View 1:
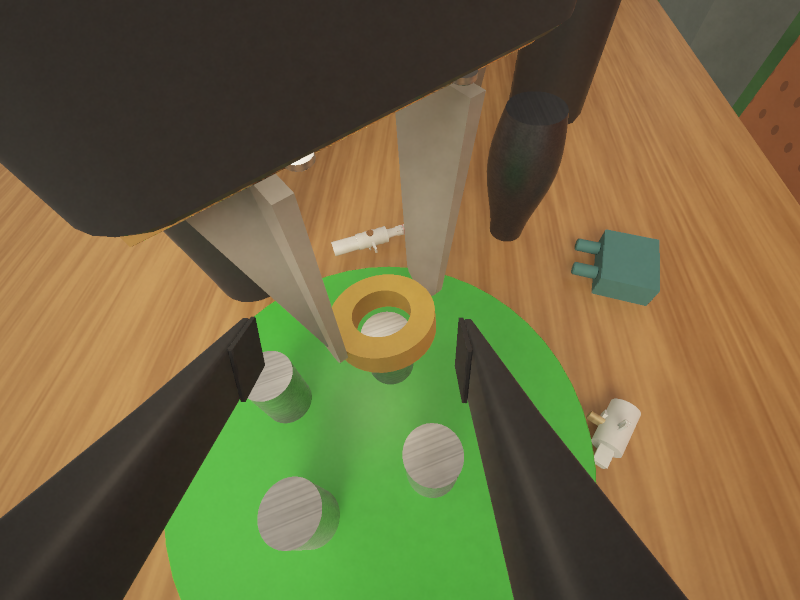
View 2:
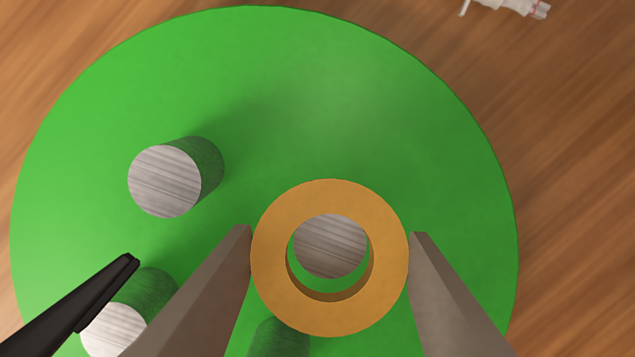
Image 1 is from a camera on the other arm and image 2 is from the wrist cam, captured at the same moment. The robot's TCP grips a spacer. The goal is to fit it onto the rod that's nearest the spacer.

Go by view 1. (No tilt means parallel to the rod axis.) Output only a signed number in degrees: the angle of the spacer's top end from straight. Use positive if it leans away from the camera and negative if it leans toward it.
9
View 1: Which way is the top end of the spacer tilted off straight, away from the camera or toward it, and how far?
Away from the camera, 9 degrees
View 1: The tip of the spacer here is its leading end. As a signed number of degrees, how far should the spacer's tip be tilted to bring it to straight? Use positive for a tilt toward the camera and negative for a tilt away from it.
-9°
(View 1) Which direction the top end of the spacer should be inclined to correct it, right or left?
It should be inclined to the right.
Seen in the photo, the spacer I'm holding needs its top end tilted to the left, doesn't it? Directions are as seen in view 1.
No
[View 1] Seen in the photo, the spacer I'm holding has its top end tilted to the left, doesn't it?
Yes
